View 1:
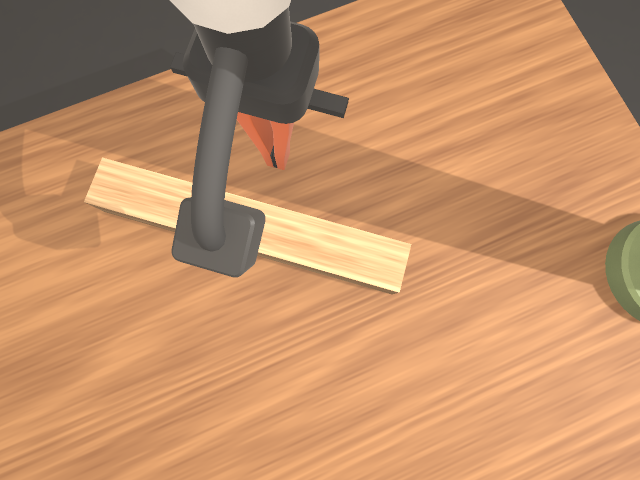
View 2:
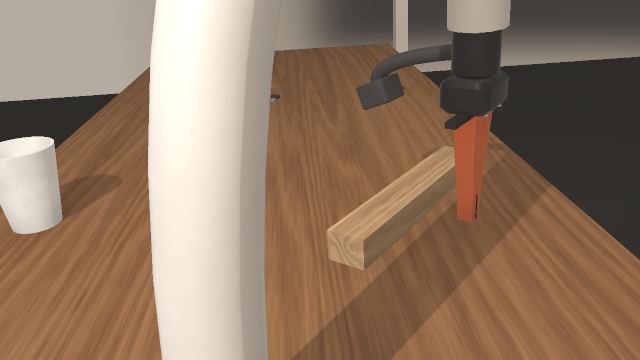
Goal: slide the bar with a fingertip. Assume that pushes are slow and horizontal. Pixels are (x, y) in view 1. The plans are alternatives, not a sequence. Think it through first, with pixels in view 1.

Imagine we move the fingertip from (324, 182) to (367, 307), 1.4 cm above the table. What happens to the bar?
Center of mass: (249, 227)
Looking along the push, its line passes 6.8 cm left of the center of mass.
Pushing on the left turns it clockwise.
Answer: It slides, and turns clockwise by about 20° (seen from above).

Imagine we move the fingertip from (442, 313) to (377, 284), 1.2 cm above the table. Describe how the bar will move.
Center of mass: (249, 227)
The line of the push goes through the center of mass.
That leaves almost no lever to turn it.
Answer: It slides along with almost no turn.

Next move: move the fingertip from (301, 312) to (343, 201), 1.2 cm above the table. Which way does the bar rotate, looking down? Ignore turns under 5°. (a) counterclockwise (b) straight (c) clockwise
Center of mass: (249, 227)
Looking along the push, its line passes 6.2 cm right of the center of mass.
Pushing on the right turns it counterclockwise.
Answer: a

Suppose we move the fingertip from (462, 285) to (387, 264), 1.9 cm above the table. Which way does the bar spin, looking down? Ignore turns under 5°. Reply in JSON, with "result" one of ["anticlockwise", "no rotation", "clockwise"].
Center of mass: (249, 227)
Looking along the push, its line passes 0.1 cm right of the center of mass.
That leaves almost no lever to turn it.
Answer: {"result": "no rotation"}

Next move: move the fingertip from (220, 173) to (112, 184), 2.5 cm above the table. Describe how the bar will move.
Center of mass: (249, 227)
Looking along the push, its line passes 4.3 cm right of the center of mass.
Pushing on the right turns it counterclockwise.
Answer: It slides, and turns counterclockwise by about 10° (seen from above).
